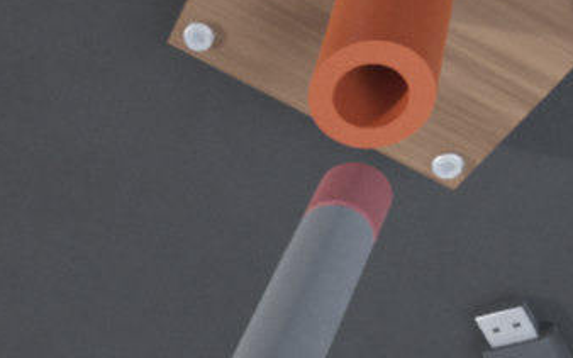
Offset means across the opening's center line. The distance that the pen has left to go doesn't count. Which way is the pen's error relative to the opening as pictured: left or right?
Right
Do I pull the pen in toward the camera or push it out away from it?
Push it out away from the camera, 3 mm.
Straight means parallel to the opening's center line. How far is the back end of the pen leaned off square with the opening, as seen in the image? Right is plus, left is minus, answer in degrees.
-7°
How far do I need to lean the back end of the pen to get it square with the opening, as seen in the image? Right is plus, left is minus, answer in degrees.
7°
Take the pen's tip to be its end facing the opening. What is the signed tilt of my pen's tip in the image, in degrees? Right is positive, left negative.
7°
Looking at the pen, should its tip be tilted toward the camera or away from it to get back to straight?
toward
